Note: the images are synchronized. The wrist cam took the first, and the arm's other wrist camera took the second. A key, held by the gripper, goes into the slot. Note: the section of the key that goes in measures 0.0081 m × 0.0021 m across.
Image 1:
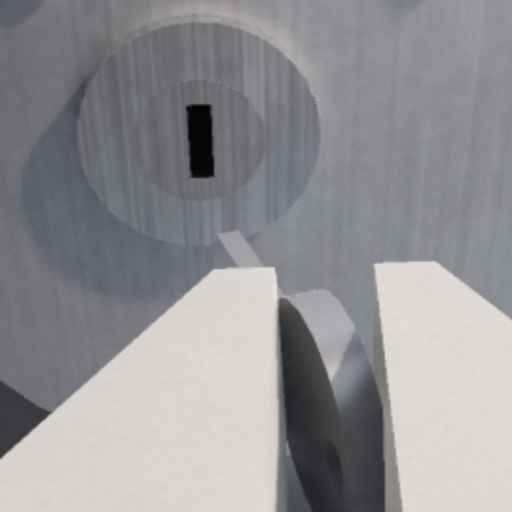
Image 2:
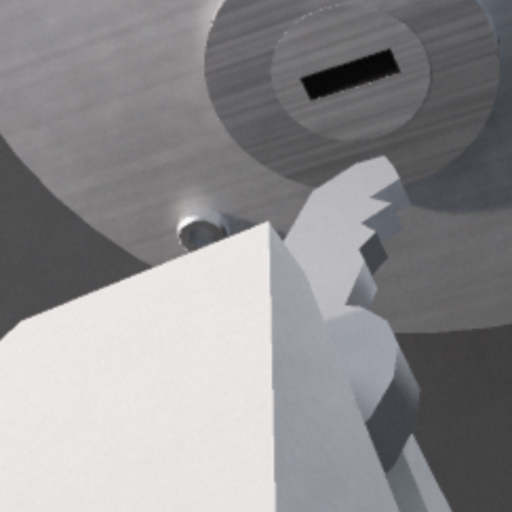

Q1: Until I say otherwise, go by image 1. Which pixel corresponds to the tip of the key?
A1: [224, 258]
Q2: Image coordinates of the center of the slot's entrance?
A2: [200, 142]
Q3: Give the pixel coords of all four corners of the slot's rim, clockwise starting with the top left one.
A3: [185, 104], [211, 103], [214, 177], [190, 178]
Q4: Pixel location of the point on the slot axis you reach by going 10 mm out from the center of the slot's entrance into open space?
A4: [206, 188]
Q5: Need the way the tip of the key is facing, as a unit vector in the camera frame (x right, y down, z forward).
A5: [-0.32, -0.53, 0.78]
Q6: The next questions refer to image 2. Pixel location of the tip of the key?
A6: [375, 171]
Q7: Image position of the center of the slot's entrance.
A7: [350, 75]
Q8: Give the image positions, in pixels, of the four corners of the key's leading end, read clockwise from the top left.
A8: [355, 163], [384, 155], [395, 179], [366, 187]
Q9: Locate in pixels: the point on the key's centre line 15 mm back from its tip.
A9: [322, 276]
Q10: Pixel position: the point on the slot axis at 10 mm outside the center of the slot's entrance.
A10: [344, 138]
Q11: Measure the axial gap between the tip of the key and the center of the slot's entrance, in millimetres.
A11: 17.7 mm
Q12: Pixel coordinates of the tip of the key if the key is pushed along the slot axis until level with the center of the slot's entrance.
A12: [382, 53]
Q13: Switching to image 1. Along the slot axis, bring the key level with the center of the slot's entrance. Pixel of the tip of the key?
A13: [212, 170]
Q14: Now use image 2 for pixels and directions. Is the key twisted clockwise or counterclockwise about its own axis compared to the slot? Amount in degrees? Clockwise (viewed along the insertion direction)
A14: counterclockwise, 3.3°
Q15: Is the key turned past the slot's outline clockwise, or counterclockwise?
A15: counterclockwise
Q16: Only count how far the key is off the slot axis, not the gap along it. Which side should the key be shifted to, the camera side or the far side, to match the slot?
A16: The far side, 2.5 mm.
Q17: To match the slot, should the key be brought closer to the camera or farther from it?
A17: Farther
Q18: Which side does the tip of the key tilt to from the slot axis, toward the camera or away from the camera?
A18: away
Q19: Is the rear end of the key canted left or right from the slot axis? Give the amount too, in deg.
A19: left, 12.2°
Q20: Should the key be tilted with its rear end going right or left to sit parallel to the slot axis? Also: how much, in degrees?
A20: right, 12.2°
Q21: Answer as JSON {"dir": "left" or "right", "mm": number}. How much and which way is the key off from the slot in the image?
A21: {"dir": "right", "mm": 2.7}
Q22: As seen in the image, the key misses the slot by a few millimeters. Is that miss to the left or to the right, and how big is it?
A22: To the right, 2.7 mm
